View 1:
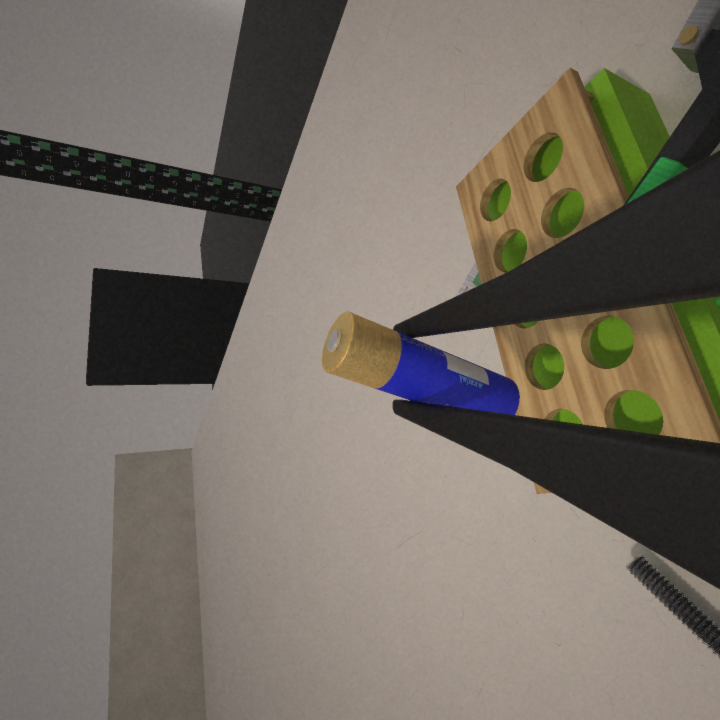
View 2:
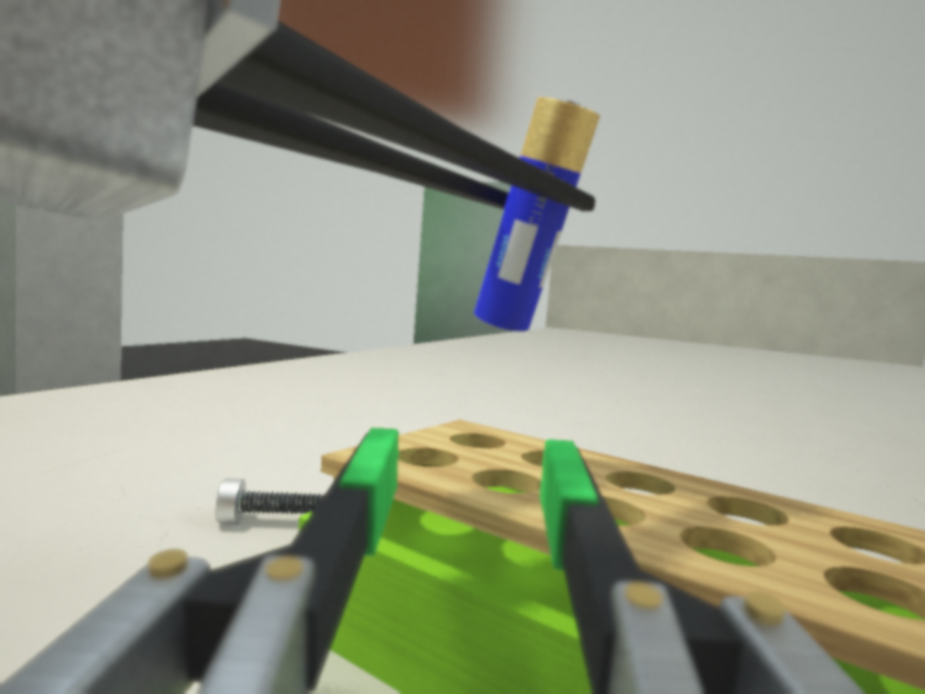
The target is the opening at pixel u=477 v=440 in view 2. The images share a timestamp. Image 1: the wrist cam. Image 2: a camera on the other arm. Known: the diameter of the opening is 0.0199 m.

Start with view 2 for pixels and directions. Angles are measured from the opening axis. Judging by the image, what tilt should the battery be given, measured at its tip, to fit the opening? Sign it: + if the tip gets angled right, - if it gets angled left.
12°
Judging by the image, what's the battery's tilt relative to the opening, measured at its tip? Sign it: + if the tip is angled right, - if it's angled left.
-12°
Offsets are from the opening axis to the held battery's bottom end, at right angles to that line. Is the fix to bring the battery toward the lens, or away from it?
Away from the lens, 15.3 mm.
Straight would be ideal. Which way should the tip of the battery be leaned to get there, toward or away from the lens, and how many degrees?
Toward the lens, 13°
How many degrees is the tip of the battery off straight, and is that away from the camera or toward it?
13°, away from the camera
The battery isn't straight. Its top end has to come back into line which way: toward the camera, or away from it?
away
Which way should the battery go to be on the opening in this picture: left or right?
left
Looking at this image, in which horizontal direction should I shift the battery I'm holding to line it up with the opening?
To the left.
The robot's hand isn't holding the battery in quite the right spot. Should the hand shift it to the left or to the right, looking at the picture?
It should shift it to the left.
